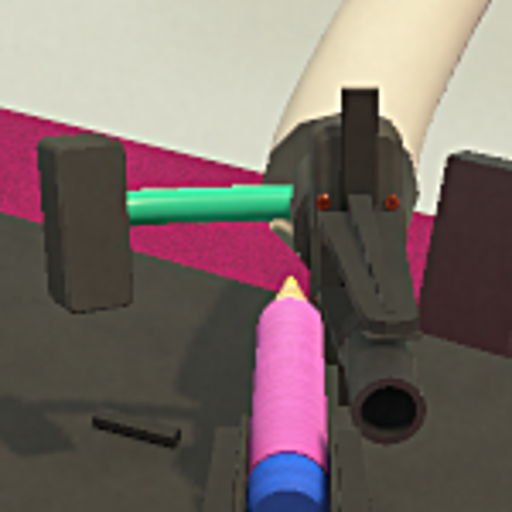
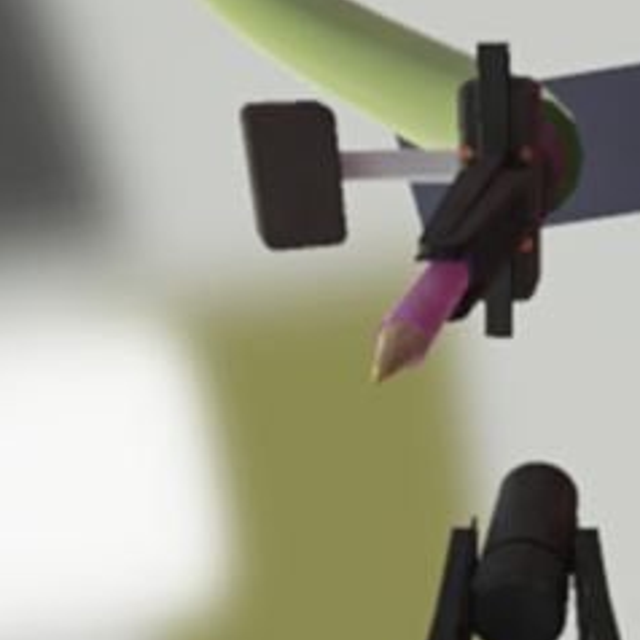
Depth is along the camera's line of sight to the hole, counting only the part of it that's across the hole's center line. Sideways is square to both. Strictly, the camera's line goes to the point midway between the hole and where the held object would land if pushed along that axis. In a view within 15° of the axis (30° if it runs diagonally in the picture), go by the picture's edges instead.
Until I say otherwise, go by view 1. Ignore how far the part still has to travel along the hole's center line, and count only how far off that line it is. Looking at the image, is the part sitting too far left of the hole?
Yes
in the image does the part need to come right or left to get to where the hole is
right
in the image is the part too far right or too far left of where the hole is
too far left
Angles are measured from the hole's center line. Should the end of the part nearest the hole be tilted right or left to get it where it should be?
left
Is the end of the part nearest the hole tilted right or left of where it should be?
right
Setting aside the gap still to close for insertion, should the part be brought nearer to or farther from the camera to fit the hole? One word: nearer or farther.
farther
